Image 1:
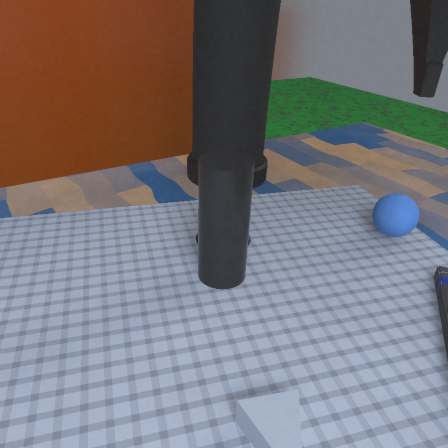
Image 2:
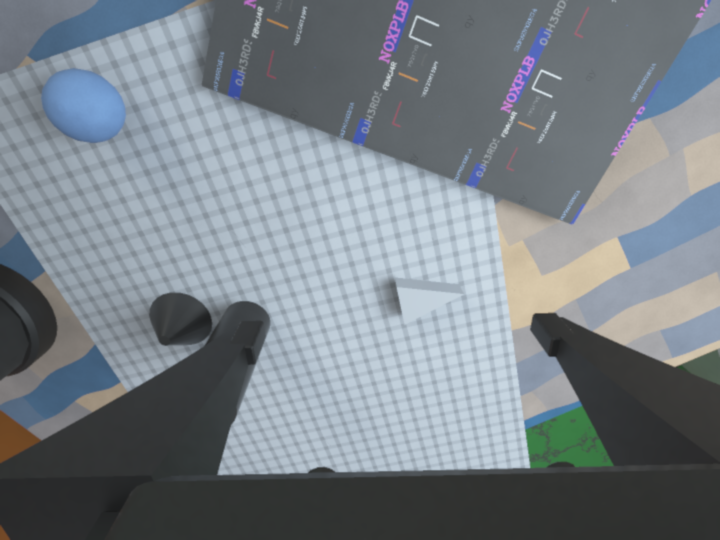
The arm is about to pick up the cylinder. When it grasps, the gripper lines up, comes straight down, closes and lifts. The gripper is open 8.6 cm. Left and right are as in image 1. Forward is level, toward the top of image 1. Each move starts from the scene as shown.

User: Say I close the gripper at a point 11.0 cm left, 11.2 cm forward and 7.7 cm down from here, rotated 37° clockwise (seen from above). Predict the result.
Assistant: The fingers miss it, and close on air.

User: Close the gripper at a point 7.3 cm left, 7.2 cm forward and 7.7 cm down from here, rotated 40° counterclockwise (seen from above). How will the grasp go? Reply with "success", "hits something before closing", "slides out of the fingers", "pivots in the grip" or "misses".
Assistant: hits something before closing

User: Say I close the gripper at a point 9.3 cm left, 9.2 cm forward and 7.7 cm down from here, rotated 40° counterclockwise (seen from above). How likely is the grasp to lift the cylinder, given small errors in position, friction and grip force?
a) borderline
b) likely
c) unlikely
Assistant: b

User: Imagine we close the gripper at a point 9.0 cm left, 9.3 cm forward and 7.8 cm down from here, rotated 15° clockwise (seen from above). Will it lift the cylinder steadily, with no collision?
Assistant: Yes.

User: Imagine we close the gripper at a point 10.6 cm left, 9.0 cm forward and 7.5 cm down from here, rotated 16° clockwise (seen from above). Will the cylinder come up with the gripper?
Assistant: No.

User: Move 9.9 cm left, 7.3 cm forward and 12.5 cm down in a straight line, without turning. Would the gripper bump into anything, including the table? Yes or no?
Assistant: Yes

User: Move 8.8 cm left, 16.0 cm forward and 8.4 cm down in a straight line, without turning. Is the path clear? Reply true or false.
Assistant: false

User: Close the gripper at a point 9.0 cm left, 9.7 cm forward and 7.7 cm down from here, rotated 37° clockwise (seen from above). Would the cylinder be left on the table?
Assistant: No

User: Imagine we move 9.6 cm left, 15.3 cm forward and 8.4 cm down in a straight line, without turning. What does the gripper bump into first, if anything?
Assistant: The cylinder

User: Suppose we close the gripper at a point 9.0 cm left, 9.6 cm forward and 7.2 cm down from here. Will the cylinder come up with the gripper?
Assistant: Yes

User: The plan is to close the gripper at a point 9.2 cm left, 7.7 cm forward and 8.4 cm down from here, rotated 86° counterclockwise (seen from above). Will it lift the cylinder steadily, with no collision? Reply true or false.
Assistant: false

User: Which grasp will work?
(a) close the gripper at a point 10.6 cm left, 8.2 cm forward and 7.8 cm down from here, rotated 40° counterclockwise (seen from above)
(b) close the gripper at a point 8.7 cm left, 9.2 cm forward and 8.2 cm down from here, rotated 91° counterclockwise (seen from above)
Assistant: (b)
